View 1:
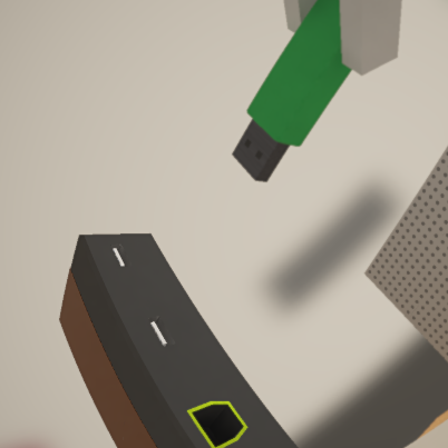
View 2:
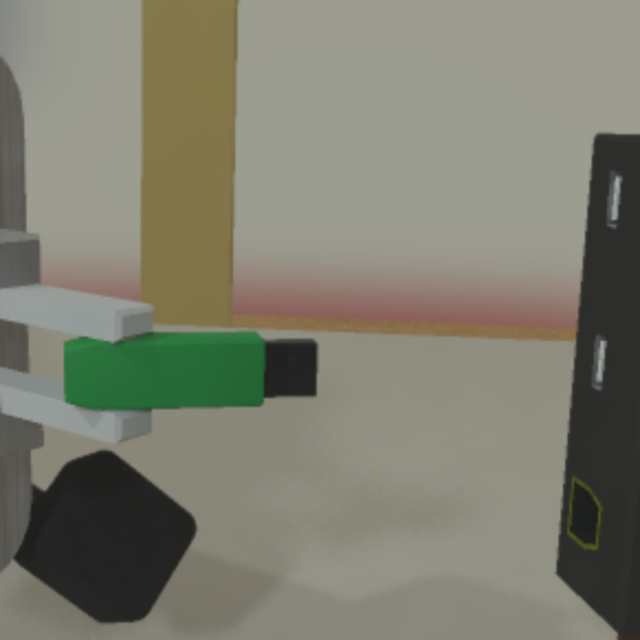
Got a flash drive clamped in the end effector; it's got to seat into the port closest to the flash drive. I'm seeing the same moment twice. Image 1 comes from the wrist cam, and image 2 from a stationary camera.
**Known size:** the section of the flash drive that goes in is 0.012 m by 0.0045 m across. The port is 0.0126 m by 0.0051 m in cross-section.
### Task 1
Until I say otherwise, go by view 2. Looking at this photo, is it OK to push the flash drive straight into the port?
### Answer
Yes. It's lined up and straight, so slide it straight in.
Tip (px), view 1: (248, 168)
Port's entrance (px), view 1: (161, 330)
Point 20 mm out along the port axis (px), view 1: (180, 292)
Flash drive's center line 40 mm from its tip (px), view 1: (334, 33)
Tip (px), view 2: (315, 367)
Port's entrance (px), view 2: (598, 362)
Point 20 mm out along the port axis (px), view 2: (518, 363)
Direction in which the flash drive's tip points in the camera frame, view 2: [0.97, -0.02, 0.24]
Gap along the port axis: 67.3 mm
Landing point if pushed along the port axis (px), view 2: (598, 362)
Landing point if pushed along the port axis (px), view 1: (161, 331)
